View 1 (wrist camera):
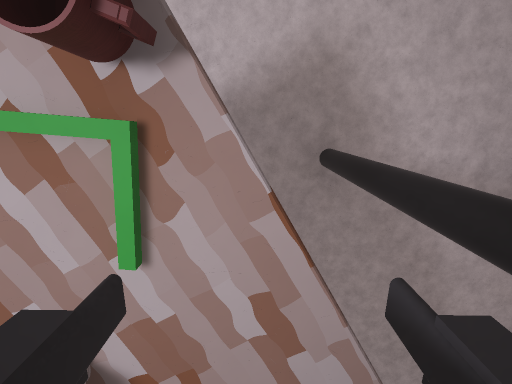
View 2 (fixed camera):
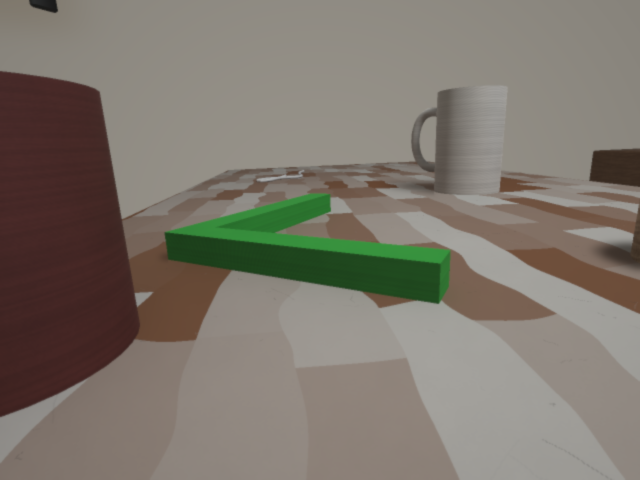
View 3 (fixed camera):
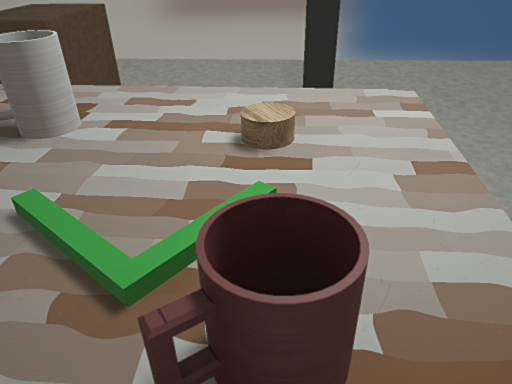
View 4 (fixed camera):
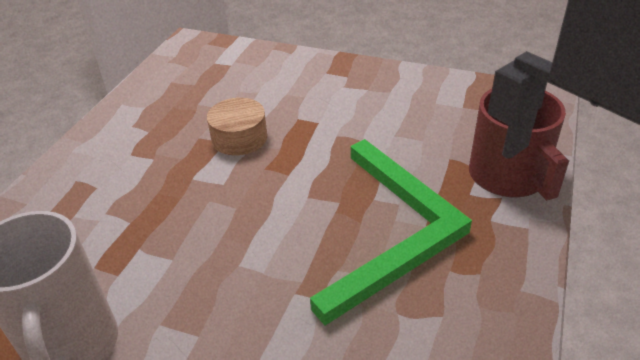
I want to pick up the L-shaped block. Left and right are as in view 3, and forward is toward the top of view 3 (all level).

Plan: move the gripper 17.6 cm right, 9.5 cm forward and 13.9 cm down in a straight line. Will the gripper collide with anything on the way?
No
